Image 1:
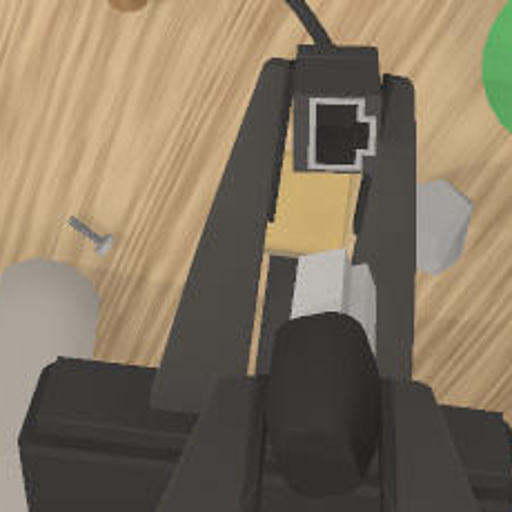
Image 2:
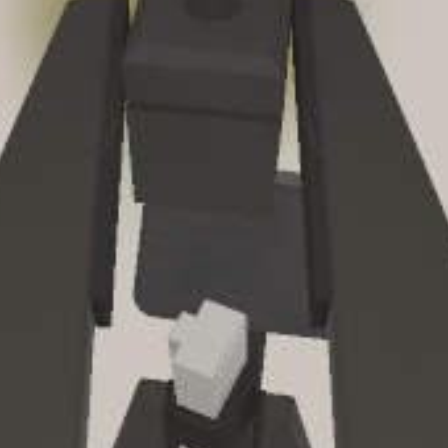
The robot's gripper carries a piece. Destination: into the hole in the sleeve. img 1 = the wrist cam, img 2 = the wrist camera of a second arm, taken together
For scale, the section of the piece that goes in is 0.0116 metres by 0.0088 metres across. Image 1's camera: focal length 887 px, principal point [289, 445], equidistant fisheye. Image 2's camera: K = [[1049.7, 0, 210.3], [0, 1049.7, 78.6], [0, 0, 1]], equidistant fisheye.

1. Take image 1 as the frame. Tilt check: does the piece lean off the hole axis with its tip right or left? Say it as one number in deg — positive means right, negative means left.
2

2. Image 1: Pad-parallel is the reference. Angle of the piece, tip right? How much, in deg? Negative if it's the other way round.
2

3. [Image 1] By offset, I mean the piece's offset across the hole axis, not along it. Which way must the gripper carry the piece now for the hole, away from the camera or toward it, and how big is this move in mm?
Toward the camera, 2 mm.

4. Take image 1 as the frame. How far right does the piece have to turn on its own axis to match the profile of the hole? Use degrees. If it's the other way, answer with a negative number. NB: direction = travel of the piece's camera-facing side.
18
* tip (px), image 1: [334, 283]
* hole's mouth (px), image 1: [336, 134]
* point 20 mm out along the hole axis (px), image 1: [335, 194]
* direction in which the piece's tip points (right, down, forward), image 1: [0.09, -0.75, 0.66]
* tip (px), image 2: [208, 336]
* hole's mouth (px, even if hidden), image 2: [211, 154]
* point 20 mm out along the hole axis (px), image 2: [211, 249]
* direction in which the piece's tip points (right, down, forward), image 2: [-0.04, -0.68, -0.73]
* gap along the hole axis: 41 mm
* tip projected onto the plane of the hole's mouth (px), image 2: [209, 165]
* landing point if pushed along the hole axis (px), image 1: [336, 143]
